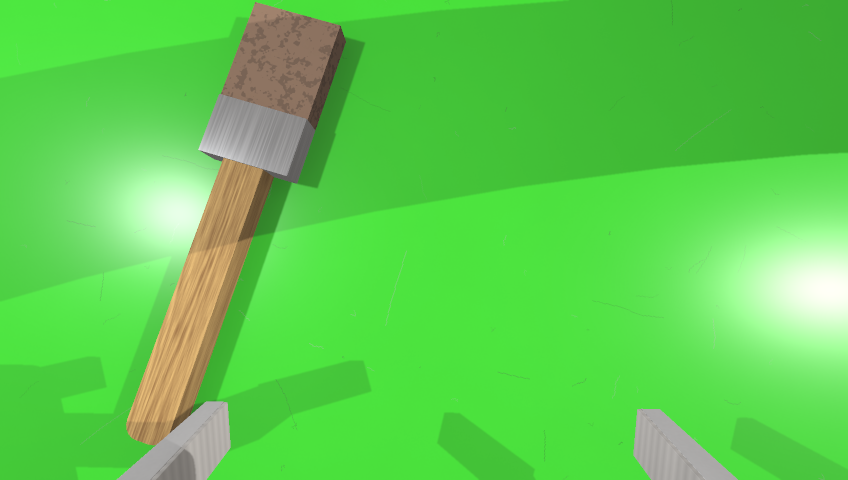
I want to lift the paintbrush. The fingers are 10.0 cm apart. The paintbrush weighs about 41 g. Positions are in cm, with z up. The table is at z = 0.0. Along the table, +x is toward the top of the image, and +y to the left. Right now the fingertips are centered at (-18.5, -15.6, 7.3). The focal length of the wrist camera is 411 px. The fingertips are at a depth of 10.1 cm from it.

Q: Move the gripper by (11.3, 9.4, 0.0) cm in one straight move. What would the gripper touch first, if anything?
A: Nothing

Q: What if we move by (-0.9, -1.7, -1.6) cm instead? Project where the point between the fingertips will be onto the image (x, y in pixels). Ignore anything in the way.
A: (489, 443)

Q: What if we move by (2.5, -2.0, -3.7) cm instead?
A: (488, 314)
